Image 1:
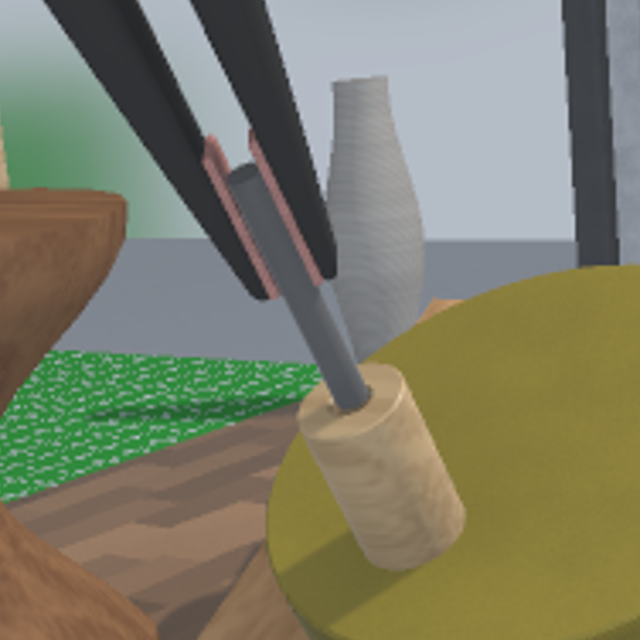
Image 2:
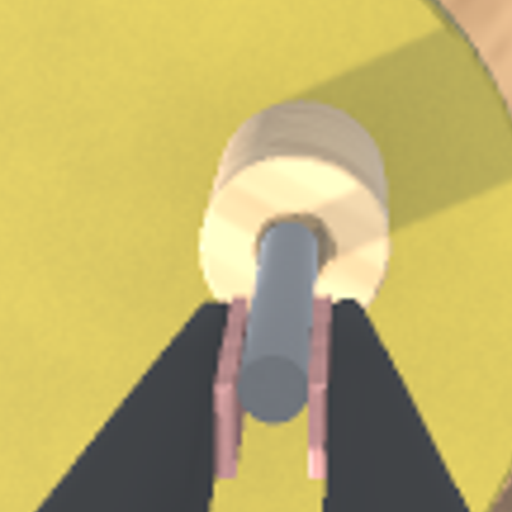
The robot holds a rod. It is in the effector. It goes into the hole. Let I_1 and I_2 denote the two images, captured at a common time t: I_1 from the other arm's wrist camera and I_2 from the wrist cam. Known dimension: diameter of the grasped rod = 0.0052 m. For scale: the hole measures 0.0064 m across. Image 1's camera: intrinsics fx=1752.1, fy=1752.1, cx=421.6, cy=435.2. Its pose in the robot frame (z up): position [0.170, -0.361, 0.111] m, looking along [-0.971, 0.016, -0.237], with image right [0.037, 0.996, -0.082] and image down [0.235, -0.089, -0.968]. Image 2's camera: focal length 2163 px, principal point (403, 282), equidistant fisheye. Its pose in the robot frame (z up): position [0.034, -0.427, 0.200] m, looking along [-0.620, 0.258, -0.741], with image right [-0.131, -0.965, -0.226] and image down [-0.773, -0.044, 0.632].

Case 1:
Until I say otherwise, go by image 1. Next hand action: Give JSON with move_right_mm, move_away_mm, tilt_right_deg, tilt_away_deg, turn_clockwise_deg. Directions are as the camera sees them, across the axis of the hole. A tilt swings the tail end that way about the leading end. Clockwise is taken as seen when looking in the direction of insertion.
{"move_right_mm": -0.5, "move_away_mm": 0.2, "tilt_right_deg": 0, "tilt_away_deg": 0, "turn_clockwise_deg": 0}
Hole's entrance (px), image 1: (349, 399)
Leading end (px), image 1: (352, 397)
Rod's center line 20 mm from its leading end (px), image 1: (301, 292)
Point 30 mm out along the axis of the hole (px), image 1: (270, 238)
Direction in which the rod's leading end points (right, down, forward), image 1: [0.34, 0.73, 0.59]
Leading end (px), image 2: (289, 249)
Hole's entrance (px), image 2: (295, 250)
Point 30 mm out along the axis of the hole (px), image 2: (285, 346)
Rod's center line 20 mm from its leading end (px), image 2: (282, 311)
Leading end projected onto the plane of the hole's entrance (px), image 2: (289, 249)
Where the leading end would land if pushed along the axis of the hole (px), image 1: (352, 398)
